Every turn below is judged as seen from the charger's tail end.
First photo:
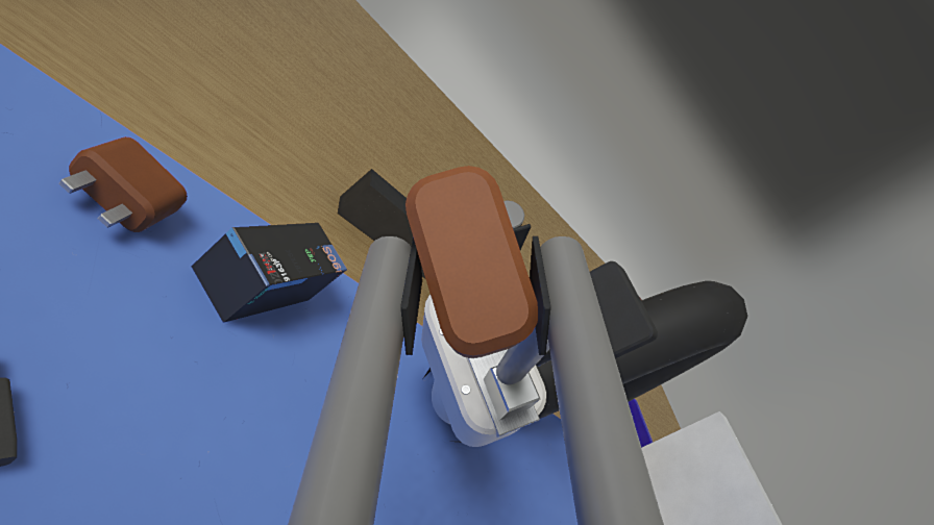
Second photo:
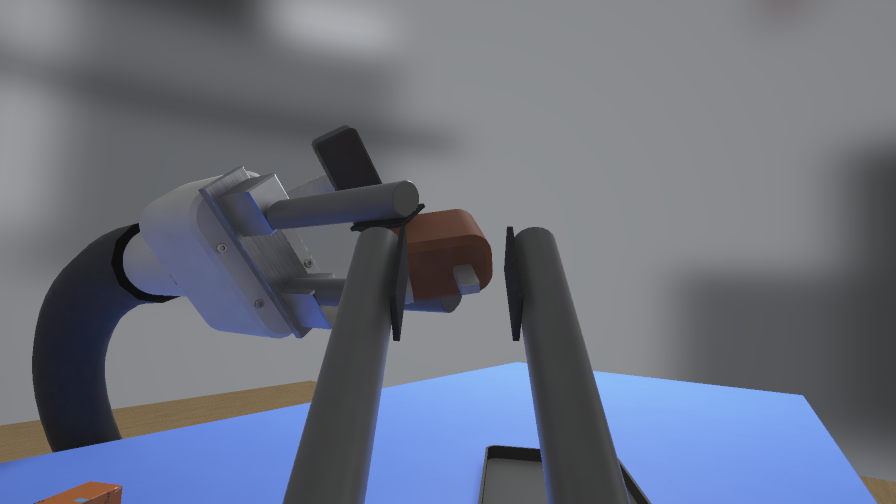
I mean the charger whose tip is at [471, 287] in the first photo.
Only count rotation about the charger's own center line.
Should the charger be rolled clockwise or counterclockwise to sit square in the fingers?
Clockwise
